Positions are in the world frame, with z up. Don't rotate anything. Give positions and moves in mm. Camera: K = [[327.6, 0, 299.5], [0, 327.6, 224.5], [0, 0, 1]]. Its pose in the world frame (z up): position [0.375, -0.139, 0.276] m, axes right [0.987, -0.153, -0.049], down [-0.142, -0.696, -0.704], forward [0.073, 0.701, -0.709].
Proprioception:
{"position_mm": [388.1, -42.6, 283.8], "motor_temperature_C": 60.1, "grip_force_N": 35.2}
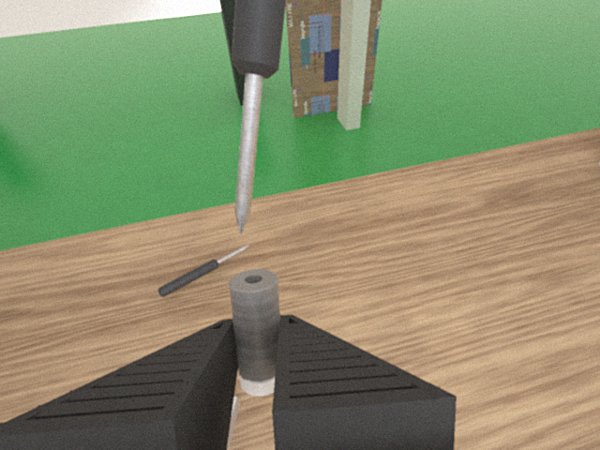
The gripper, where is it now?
[388.1, -42.6, 283.8]

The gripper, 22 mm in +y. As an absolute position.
[388.1, -20.6, 283.8]
